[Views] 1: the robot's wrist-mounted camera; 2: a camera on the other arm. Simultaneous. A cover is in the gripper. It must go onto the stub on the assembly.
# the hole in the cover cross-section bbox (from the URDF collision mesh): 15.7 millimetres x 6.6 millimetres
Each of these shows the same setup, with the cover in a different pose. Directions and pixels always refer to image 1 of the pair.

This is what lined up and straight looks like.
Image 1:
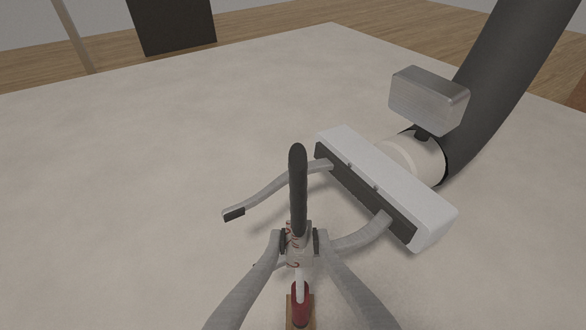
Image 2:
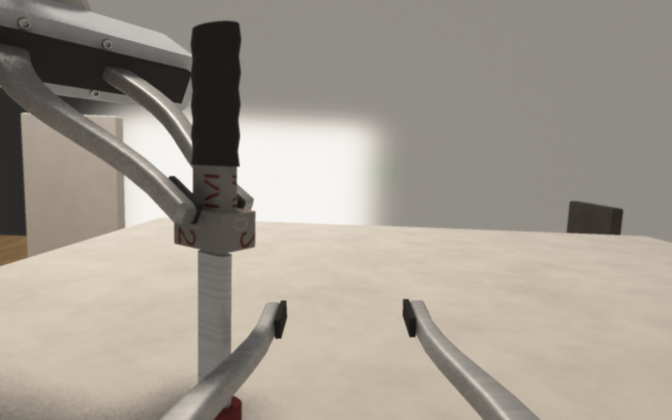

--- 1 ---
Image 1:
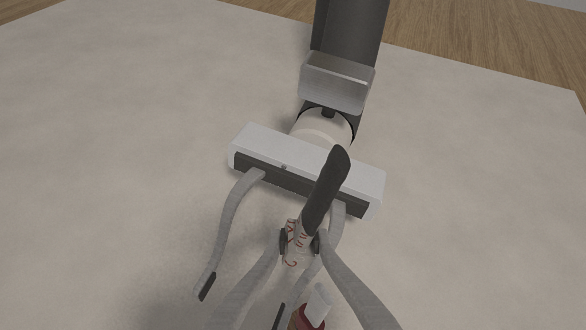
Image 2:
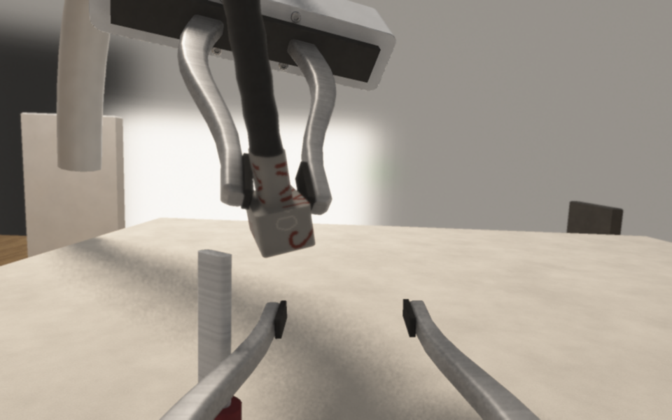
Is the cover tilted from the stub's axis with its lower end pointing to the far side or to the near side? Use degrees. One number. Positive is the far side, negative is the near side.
-14

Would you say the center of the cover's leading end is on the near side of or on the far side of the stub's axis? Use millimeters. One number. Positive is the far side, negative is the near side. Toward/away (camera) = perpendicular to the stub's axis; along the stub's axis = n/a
14.7

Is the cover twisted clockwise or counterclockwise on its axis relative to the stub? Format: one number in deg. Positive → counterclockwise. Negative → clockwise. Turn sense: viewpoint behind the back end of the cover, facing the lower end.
-37

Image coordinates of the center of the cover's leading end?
[294, 249]

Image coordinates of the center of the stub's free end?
[324, 293]

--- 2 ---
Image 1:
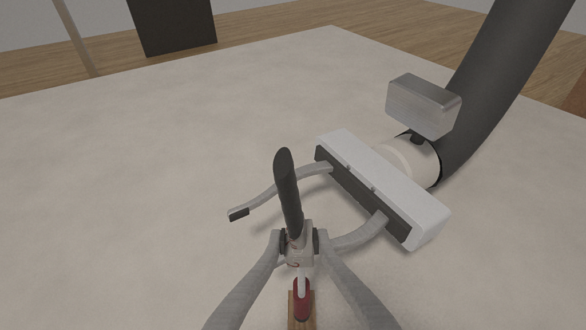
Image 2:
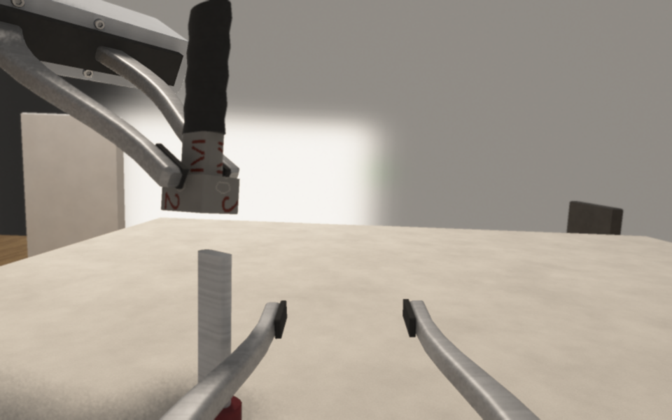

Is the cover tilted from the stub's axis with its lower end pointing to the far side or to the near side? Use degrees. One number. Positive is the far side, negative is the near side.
3

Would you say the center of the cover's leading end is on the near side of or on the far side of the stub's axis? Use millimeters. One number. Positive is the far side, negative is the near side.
-8.2

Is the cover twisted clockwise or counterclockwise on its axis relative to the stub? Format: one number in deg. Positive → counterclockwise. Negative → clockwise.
-4

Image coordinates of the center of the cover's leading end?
[301, 248]

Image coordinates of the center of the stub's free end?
[301, 249]

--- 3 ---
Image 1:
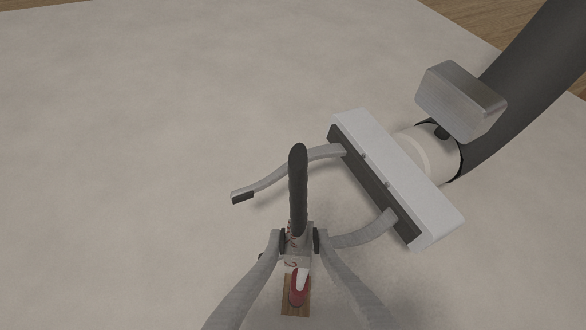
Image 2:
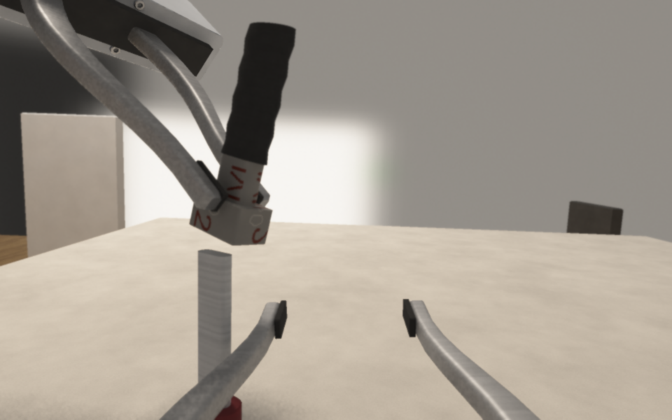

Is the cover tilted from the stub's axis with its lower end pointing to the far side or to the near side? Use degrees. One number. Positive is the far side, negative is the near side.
-9

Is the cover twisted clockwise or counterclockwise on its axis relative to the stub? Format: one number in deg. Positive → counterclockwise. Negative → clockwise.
-2

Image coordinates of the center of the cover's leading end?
[299, 249]

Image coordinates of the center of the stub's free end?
[307, 253]

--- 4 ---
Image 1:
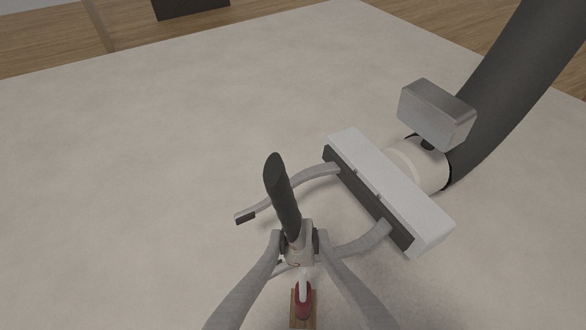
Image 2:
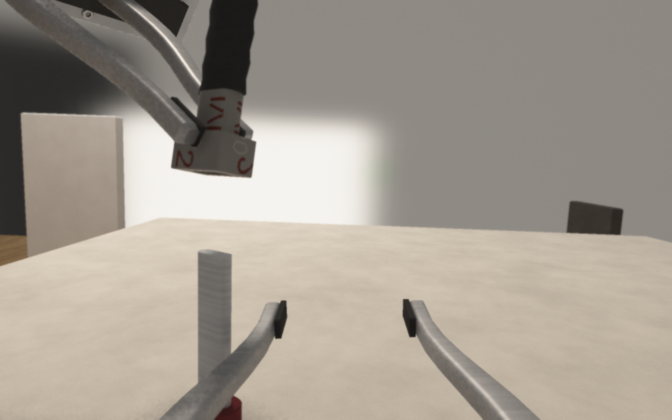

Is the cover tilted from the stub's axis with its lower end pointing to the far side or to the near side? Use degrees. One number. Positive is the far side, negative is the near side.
0

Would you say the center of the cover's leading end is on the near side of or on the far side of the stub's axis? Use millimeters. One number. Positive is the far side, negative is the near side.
-2.0

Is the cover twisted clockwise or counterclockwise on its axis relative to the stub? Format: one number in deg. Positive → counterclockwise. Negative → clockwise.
-1

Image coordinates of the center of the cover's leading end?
[302, 247]

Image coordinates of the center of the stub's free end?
[302, 263]
